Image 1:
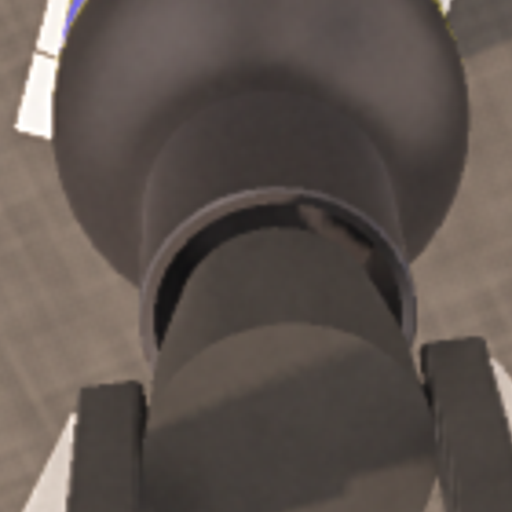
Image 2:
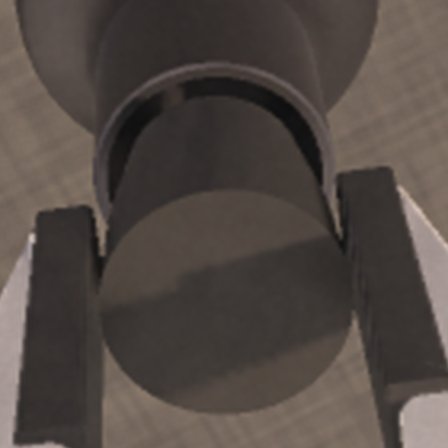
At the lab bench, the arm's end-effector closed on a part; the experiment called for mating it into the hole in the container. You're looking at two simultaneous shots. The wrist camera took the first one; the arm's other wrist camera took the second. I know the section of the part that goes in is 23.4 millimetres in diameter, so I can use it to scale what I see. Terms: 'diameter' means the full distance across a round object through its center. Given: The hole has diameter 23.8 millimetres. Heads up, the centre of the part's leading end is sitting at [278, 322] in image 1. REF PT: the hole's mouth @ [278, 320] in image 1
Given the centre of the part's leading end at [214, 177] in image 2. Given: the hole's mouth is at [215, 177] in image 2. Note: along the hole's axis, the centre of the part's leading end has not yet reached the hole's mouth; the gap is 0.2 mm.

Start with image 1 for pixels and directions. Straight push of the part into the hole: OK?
Yes. It's lined up and straight, so guide it straight in.
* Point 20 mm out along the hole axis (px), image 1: [286, 412]
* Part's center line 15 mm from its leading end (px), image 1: [284, 389]
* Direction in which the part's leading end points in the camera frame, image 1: [-0.05, -0.43, 0.90]
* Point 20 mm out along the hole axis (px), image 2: [223, 263]
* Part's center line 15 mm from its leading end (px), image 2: [220, 240]
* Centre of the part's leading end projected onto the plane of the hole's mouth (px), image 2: [214, 176]
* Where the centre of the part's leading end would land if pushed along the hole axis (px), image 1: [278, 321]
